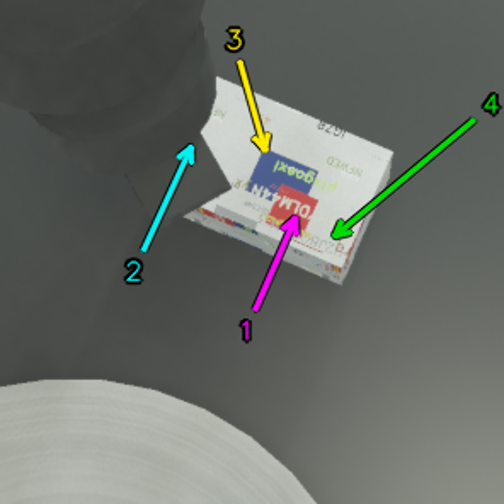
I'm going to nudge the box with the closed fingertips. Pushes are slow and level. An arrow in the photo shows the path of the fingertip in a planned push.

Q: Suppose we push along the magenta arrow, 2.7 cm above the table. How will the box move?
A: It slides, and turns counterclockwise by about 20° (seen from above).
